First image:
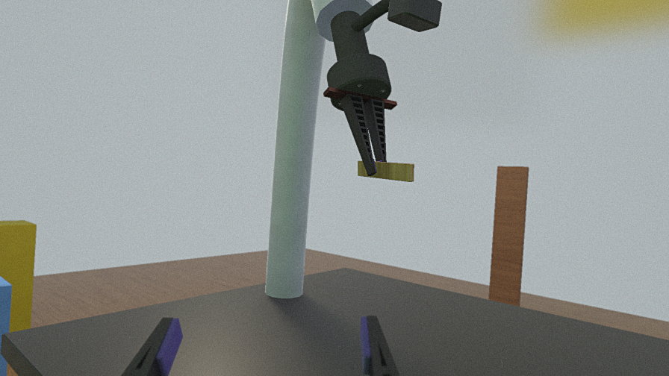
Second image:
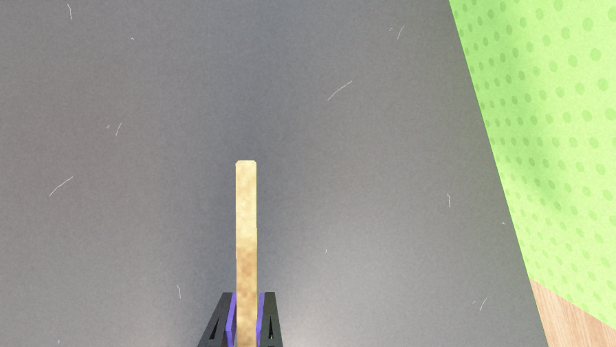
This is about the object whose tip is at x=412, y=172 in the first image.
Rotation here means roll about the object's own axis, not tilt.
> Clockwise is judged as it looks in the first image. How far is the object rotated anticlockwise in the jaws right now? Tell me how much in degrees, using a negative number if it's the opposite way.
+7

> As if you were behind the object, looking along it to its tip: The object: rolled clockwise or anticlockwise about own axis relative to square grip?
Clockwise
